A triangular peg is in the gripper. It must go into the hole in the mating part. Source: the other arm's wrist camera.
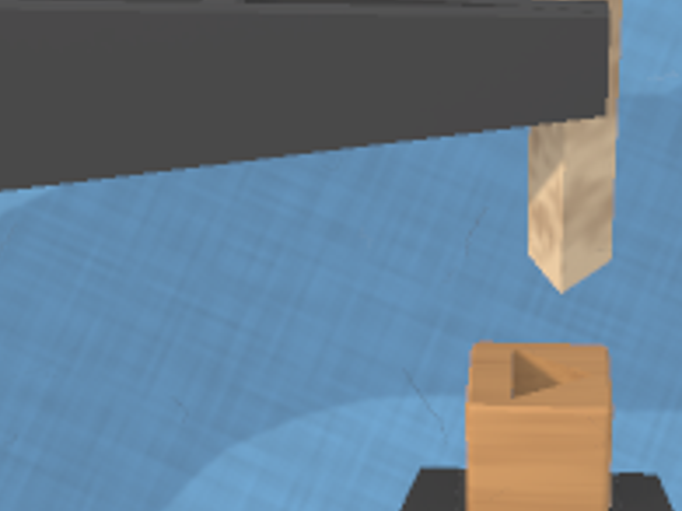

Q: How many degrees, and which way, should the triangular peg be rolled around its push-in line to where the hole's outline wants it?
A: 23° clockwise.

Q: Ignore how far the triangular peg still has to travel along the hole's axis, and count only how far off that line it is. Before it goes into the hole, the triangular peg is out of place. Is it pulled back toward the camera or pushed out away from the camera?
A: Pushed out

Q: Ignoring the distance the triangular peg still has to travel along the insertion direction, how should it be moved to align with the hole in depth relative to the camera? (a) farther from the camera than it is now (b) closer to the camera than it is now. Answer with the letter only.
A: b

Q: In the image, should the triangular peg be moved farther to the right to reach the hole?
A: No

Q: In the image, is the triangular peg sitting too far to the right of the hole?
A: Yes

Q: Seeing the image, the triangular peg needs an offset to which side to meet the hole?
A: The left
